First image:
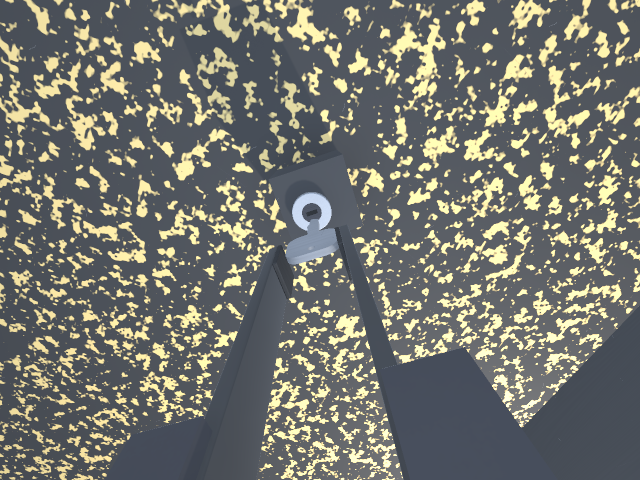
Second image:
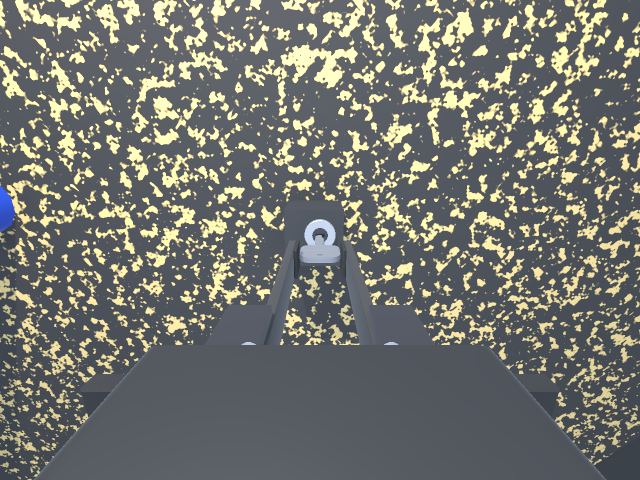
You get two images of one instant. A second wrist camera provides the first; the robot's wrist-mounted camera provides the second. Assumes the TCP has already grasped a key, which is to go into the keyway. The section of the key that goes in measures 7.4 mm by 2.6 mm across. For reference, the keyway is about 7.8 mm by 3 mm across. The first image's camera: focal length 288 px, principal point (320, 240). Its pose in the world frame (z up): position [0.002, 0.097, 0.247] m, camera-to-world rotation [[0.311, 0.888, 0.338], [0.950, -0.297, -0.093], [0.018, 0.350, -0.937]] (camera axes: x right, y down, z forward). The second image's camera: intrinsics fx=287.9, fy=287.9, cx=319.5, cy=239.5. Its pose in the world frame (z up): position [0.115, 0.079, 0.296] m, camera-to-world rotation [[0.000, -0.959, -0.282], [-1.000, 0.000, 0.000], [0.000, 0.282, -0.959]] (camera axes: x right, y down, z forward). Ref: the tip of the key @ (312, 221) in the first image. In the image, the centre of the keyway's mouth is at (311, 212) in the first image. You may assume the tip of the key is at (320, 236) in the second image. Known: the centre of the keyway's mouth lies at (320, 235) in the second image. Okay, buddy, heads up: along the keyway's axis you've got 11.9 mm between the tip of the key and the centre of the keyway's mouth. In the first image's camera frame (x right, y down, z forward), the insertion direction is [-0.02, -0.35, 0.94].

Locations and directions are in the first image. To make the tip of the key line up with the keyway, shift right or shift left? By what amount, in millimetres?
0.9 mm left
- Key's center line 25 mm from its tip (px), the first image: (312, 234)
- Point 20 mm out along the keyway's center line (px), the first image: (311, 221)
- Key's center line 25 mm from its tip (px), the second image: (320, 245)
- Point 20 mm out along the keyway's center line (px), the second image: (320, 242)
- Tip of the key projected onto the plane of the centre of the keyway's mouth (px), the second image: (320, 232)
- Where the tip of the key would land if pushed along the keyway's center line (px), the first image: (313, 216)
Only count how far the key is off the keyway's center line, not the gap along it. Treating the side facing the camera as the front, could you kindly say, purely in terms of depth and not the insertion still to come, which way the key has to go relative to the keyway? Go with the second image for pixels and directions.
Toward the back
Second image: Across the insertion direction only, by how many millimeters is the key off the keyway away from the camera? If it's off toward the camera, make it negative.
-2.4 mm
